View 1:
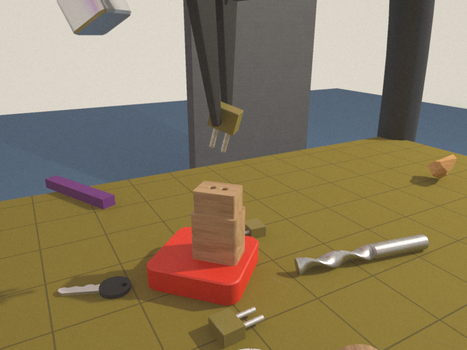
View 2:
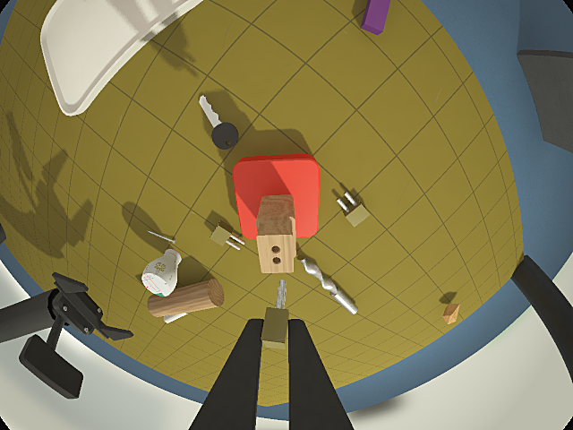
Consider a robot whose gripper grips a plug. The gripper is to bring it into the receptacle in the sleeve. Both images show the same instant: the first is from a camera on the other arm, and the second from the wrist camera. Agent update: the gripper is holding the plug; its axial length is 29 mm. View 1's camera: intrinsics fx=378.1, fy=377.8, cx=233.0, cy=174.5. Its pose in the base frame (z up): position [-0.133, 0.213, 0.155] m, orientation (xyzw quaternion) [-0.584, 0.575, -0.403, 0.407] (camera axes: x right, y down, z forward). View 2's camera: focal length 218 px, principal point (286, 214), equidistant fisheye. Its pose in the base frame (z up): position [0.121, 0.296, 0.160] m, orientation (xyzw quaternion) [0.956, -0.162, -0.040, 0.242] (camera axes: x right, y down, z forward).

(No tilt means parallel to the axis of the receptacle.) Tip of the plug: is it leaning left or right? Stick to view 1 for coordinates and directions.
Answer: Left.
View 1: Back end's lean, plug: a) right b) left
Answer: a
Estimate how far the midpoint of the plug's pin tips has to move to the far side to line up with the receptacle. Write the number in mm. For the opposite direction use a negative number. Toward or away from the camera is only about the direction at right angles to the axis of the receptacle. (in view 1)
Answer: -4.6
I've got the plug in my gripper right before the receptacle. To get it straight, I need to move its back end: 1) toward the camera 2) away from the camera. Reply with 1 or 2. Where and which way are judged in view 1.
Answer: 2
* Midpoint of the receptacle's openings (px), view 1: (218, 188)
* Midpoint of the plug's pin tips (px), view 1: (217, 148)
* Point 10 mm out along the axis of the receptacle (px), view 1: (218, 173)
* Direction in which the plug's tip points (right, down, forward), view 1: [-0.24, 0.81, 0.53]
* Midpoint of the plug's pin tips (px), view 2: (283, 285)
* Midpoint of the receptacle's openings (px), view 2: (276, 255)
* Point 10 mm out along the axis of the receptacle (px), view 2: (275, 267)
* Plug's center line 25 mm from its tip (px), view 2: (275, 337)
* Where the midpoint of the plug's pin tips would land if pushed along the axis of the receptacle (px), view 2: (283, 252)
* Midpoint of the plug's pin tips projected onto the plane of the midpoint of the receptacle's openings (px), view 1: (217, 185)
